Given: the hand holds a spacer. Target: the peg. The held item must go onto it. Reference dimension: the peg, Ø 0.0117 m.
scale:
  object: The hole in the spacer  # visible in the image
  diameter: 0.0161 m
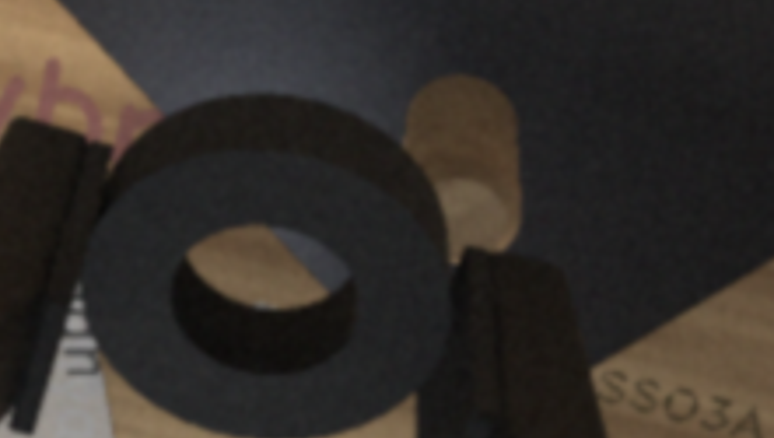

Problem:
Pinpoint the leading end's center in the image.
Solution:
[271, 237]
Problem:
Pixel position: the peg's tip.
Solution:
[459, 219]
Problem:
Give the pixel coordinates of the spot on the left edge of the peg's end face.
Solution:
[413, 213]
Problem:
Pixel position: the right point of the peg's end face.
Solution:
[506, 226]
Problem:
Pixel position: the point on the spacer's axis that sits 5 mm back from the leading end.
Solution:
[266, 279]
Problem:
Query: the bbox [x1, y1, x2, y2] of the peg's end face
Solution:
[413, 179, 506, 259]
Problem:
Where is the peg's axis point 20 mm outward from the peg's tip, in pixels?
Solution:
[457, 368]
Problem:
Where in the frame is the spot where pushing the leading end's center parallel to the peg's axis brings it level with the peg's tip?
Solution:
[287, 157]
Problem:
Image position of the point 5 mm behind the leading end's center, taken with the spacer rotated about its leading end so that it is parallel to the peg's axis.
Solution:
[264, 274]
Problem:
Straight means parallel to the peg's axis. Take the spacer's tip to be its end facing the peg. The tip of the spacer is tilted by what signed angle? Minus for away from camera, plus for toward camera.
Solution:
+5°
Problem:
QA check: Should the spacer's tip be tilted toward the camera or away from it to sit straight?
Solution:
The tip should be tilted 5° away from the camera.
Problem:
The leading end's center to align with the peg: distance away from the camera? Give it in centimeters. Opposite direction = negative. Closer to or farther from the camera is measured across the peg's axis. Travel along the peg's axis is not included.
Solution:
0.42
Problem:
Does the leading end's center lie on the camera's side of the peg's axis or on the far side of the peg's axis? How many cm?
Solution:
camera's side, 0.42 cm
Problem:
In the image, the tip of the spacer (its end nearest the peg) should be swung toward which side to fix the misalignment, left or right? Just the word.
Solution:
right
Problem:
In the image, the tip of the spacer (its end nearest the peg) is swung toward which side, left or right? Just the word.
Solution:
left
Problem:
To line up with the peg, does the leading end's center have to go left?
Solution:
no
